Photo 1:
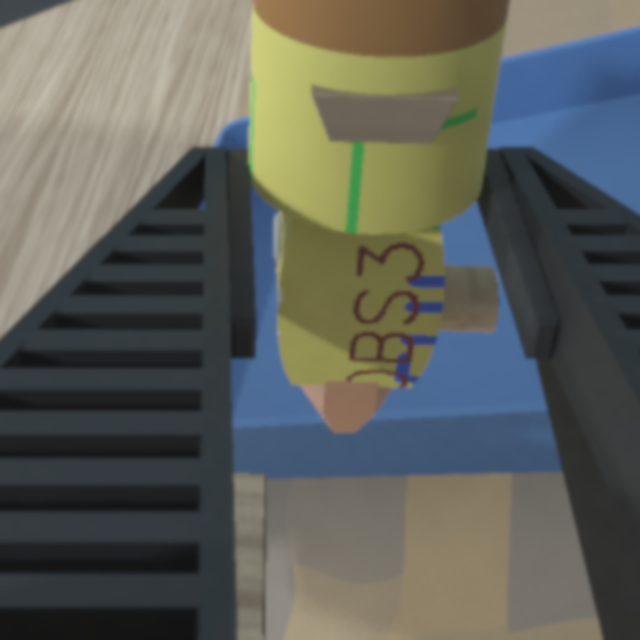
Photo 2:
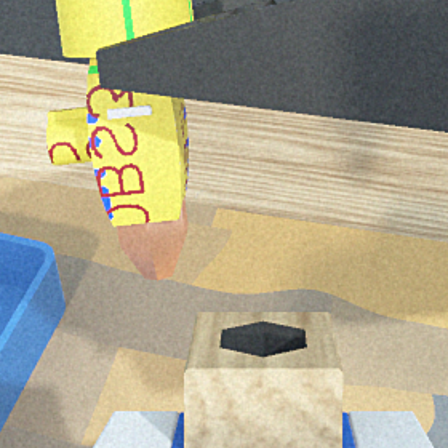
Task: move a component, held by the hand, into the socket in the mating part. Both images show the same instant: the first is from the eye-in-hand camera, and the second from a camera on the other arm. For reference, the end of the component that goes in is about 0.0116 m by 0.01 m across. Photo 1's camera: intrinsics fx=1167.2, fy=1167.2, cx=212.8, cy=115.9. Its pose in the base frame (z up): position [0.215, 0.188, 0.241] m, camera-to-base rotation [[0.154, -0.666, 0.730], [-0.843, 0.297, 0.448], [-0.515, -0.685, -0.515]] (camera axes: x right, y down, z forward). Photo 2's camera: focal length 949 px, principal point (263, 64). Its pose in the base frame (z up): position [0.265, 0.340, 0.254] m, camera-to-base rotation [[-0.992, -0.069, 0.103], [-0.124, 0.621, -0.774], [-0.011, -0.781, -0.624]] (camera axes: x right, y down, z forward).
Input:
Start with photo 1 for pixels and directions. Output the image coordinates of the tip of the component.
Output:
(343, 418)
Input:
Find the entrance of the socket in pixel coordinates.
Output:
(169, 544)
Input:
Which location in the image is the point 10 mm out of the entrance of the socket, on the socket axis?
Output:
(171, 492)
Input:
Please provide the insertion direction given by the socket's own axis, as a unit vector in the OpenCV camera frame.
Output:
[-0.05, 0.77, 0.63]
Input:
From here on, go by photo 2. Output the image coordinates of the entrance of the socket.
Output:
(263, 338)
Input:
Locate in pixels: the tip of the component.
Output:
(159, 274)
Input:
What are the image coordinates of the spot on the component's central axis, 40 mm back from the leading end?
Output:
(126, 18)
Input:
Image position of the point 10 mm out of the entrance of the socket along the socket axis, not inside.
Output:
(263, 265)
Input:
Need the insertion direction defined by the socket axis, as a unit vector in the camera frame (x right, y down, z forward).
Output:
[0.00, 1.00, 0.08]
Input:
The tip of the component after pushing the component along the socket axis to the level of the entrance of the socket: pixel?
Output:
(159, 292)
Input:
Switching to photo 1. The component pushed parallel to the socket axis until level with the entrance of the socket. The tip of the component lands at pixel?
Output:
(340, 432)
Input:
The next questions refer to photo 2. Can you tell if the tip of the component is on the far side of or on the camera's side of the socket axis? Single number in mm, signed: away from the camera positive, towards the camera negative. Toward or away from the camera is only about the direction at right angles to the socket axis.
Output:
20.4
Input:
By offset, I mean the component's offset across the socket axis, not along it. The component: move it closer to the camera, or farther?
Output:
Closer
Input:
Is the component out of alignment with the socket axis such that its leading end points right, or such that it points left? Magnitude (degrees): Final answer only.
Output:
Right, 6 degrees
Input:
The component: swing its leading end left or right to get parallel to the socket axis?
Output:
Left
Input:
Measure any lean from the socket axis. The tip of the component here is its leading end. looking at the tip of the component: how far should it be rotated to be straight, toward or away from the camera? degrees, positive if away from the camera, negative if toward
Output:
-3°
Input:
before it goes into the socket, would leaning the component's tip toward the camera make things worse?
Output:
no
